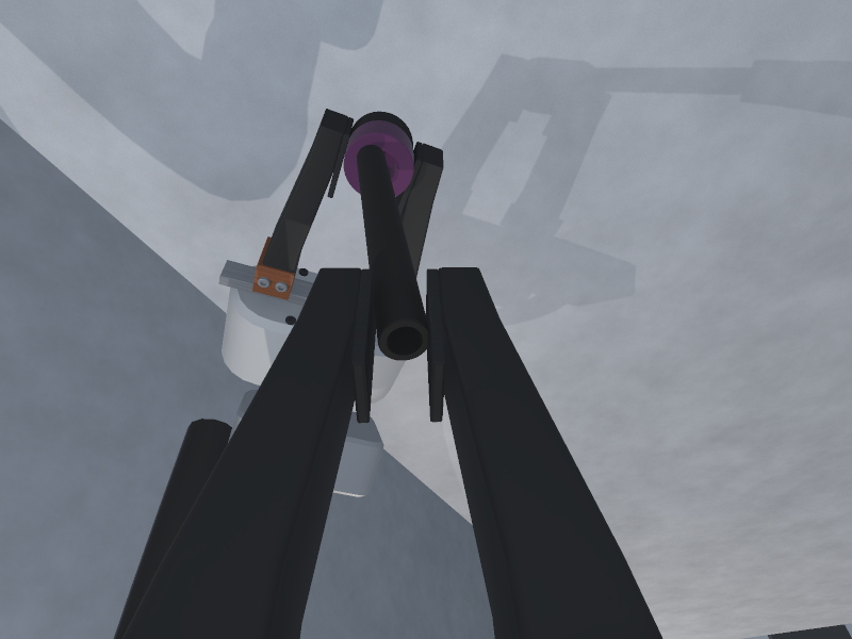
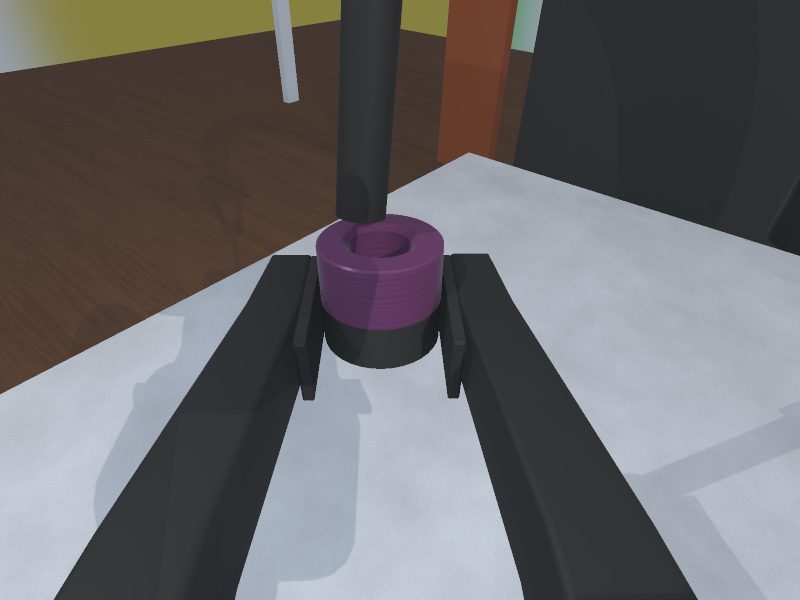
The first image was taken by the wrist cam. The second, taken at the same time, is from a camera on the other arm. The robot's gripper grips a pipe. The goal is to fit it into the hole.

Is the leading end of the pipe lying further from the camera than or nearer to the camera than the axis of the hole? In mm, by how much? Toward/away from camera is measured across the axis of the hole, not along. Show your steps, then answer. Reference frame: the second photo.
The second photo: tip at (360, 215), hole at (380, 239)
The first photo: tip at (371, 159), hole at (378, 168)
Let g be the gap along the axis, d the offset away from the second photo's camera, and s the offset to the right in the second photo
s ≈ -3.9 mm
In the second photo it looks 5.1 mm out along the axis: 0.89 g + 0.45 d + 0.01 s = 5.1
In the first photo it looks -2.9 mm out along the axis: 0.4 g - 0.9 d + 0.15 s = -2.9
Solving: g = 3.7 mm, d = 4.2 mm
=> 4.2 mm further
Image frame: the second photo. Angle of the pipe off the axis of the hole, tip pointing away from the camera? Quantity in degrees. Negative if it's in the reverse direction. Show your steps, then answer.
Tip at (360, 215)
30 mm back along its center line: (369, 54)
If it were straight, that would be at (353, 55)
The difference has a component of 2.4 px further from the camera
At about 0.79 px/mm, that's 2.4 / 0.79 = 3.0 mm
Its tail end leans asin(3.0 / 30) = 6° that way, so its tip points nearer to the camera
=> -6
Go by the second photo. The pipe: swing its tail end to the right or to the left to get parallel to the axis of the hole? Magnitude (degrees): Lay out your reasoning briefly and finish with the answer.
Tip at (360, 215)
30 mm back along its center line: (369, 54)
If it were straight, that would be at (353, 55)
The difference has a component of 15.3 px to the right
At about 5.66 px/mm, that's 15.3 / 5.66 = 2.7 mm
Its tail end leans asin(2.7 / 30) = 5° that way, so its tip points to the left
=> 5° left
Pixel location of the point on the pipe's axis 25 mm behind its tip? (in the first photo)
(375, 184)
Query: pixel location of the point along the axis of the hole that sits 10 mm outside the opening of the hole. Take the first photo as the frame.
(377, 179)
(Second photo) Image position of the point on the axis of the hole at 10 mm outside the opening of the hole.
(379, 193)
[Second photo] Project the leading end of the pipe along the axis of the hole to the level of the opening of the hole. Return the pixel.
(361, 230)
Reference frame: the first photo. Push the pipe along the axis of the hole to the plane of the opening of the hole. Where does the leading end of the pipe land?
(371, 155)
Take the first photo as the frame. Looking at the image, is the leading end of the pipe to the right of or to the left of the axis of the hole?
Left
